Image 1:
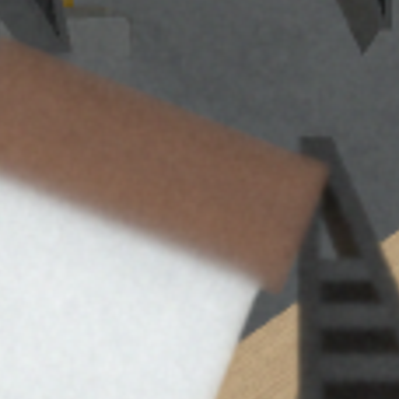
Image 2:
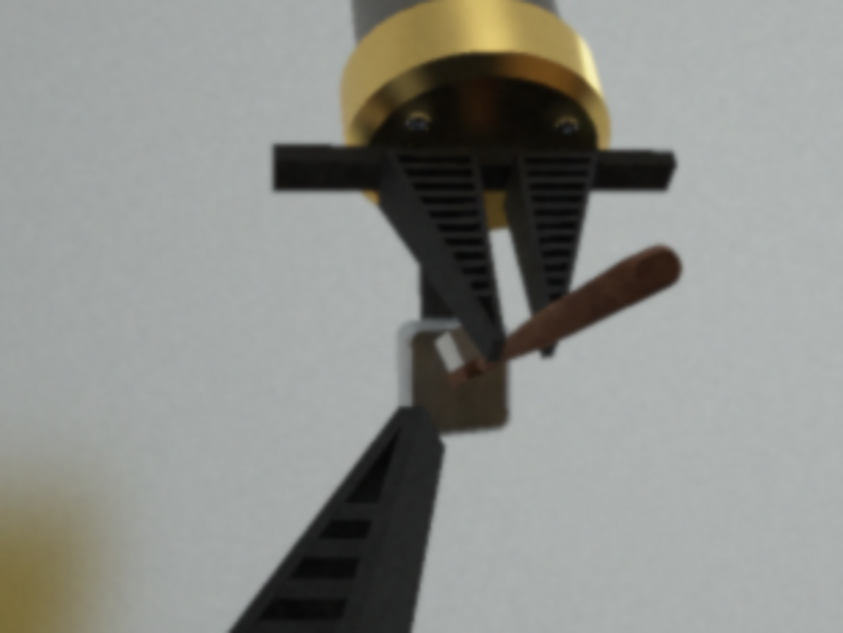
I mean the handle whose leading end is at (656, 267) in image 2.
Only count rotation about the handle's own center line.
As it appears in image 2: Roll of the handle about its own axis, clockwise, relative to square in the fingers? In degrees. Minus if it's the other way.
-21
